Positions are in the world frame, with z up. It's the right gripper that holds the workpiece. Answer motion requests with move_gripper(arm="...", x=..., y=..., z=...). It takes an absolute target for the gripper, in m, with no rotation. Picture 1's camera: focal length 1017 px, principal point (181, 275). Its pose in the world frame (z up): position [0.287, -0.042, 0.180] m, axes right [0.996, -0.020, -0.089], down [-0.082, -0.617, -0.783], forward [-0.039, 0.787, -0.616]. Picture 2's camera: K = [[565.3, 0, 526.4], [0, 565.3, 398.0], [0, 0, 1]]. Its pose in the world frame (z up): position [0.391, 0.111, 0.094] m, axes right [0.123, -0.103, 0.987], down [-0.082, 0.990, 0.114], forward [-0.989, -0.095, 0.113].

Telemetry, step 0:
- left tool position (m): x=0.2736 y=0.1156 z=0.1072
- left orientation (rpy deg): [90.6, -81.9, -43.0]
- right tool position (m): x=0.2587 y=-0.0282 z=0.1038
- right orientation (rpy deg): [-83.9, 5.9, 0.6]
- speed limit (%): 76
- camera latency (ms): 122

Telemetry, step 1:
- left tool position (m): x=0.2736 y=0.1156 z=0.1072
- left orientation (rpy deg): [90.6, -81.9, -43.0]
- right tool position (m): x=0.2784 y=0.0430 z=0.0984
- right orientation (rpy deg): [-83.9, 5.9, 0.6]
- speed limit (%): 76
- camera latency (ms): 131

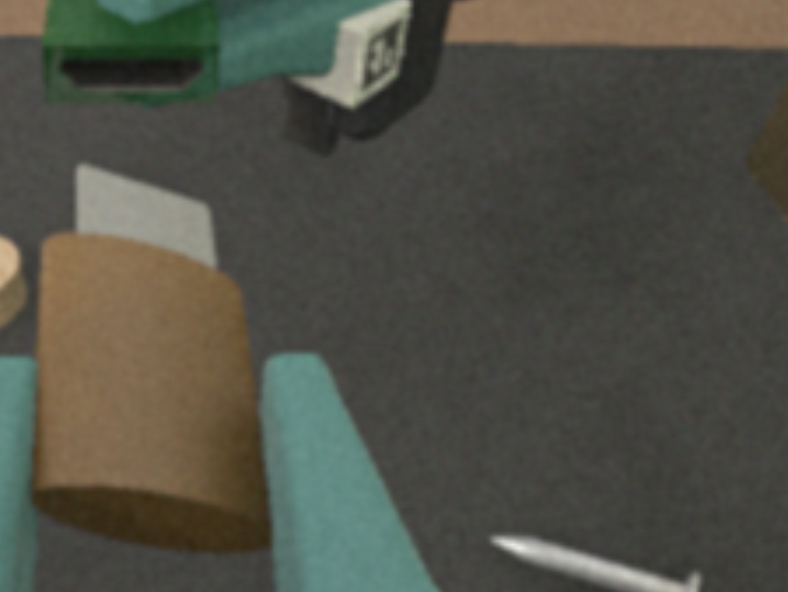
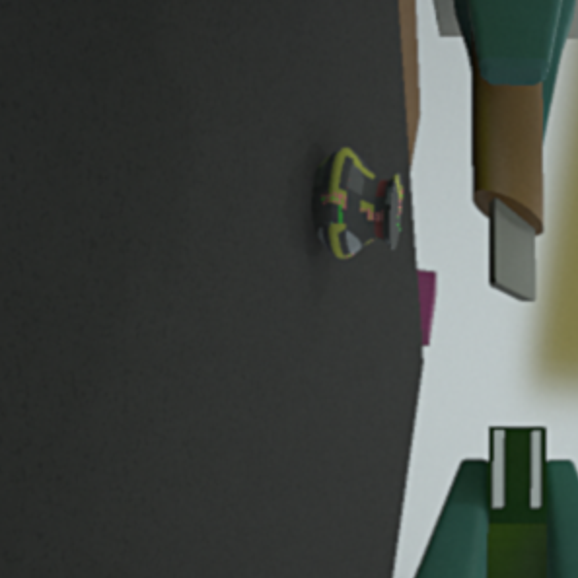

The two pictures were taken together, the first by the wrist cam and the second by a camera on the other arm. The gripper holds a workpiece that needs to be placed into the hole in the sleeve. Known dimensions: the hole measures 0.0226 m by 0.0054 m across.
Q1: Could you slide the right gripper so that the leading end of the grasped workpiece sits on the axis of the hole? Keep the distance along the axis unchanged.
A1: move_gripper(arm="right", x=0.2770, y=0.0428, z=0.1001)
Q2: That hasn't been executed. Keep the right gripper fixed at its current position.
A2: move_gripper(arm="right", x=0.2784, y=0.0430, z=0.0984)
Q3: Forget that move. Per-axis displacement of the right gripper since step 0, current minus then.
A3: x=0.0197 y=0.0712 z=-0.0054
